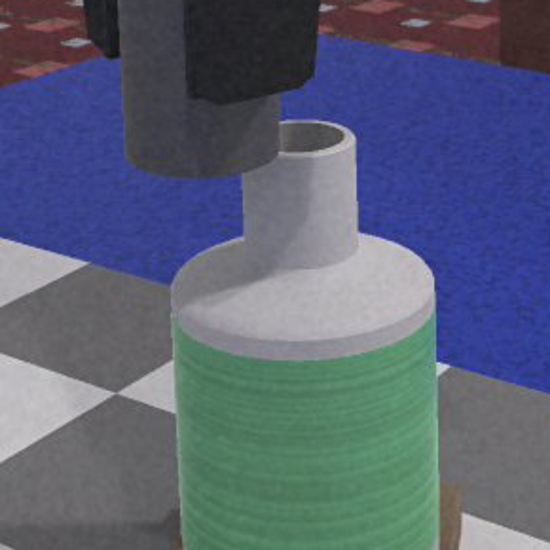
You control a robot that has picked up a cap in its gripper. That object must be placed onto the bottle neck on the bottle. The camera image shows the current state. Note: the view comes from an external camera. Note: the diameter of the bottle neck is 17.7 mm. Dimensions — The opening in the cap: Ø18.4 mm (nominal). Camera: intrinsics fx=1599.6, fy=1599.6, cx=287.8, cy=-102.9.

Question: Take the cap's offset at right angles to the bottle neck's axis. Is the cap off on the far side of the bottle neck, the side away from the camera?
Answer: No

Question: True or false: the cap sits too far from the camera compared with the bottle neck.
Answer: False

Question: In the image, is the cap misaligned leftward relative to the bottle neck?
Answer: Yes
